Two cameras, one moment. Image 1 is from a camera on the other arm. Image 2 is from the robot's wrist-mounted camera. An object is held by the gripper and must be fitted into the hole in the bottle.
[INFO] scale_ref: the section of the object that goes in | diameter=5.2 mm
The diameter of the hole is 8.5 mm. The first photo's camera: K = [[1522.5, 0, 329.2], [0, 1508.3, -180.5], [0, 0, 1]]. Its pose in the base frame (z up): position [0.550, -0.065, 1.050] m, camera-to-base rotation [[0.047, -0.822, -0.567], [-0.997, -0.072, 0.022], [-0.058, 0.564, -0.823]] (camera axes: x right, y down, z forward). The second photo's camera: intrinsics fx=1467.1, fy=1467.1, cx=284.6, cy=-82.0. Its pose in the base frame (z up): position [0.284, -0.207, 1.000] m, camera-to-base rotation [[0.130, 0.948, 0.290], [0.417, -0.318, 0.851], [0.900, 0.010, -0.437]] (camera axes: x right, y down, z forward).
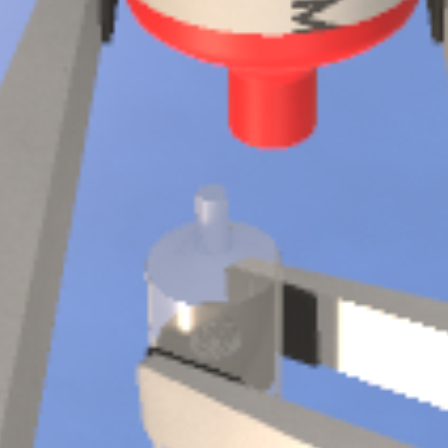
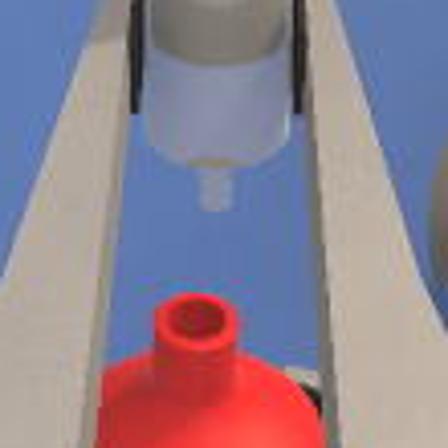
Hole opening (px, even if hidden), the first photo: (272,125)
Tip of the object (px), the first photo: (211,192)
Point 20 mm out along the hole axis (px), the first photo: (272,242)
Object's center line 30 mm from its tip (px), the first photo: (216,354)
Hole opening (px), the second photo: (196,319)
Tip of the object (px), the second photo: (215,203)
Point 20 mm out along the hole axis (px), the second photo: (199,200)
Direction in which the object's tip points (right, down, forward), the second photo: [-0.04, 0.91, 0.41]
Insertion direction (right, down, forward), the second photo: [-0.05, 0.91, 0.41]
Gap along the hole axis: 13.2 mm
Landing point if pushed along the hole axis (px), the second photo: (212,278)
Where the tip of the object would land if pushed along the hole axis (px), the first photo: (210,115)

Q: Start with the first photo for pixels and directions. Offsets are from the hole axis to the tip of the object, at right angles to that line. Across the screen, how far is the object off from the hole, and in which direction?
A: 8.6 mm to the left

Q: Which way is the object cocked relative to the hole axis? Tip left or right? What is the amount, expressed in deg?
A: 0°

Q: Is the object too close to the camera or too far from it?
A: Too far

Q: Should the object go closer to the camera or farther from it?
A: Closer

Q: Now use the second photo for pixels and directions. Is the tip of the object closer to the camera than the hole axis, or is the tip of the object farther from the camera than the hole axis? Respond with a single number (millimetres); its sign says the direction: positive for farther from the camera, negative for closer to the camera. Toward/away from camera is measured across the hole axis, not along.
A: 8.9

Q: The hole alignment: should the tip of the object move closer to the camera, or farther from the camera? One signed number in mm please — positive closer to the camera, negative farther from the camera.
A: 8.9
